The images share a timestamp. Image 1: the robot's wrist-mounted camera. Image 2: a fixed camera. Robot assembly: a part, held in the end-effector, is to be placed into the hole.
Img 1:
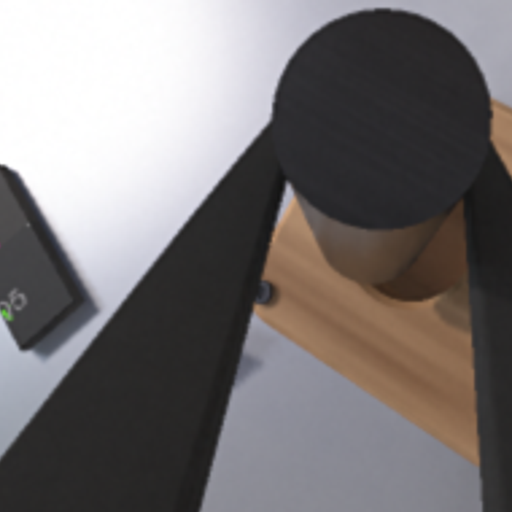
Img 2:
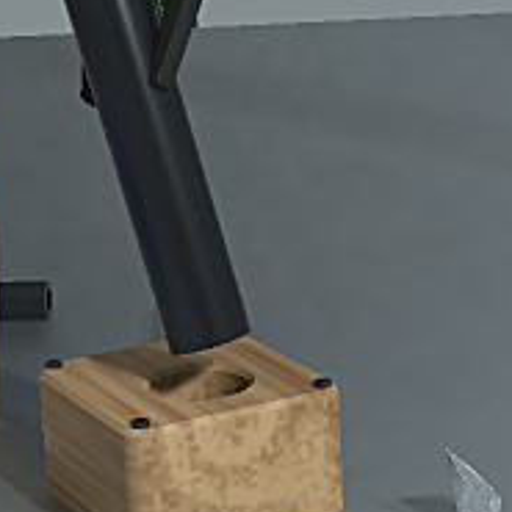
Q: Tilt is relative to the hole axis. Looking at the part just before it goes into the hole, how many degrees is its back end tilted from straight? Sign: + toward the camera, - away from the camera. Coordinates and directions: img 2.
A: -8°

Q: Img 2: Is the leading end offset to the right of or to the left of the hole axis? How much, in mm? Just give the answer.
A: 4.2 mm right

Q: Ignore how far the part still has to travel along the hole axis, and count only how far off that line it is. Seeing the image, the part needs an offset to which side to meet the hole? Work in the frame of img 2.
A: The left

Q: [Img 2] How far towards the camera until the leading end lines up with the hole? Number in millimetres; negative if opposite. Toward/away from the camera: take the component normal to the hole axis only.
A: -3.6

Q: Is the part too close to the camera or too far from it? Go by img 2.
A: Too close

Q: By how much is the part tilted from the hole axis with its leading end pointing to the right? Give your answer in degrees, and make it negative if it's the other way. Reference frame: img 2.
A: 13
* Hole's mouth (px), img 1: [410, 231]
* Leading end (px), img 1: [372, 224]
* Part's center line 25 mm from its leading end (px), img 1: [373, 210]
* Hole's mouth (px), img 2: [198, 381]
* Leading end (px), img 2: [210, 341]
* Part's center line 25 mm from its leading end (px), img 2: [186, 258]
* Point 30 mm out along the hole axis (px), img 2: [192, 282]
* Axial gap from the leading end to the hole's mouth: 13.2 mm
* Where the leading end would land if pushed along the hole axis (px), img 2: [213, 384]
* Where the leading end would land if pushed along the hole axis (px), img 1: [387, 229]
